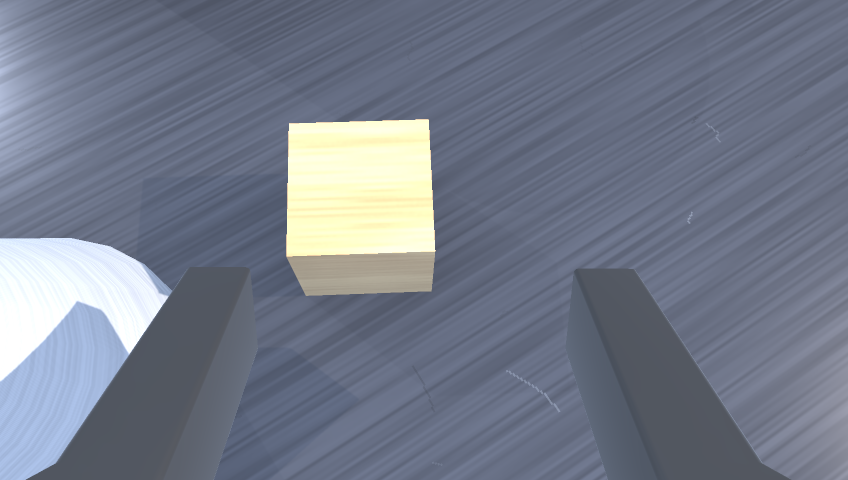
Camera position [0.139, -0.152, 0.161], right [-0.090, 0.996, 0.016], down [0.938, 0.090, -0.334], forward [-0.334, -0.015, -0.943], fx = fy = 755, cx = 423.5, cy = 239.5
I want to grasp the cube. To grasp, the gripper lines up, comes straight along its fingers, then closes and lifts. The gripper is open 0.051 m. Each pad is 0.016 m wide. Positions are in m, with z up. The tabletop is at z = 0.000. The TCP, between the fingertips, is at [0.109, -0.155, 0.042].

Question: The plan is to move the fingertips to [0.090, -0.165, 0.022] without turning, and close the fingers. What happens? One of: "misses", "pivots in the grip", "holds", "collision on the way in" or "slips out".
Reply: holds

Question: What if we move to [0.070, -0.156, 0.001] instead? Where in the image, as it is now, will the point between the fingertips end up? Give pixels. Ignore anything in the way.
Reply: [422, 189]

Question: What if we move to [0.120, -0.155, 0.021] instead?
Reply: [406, 397]
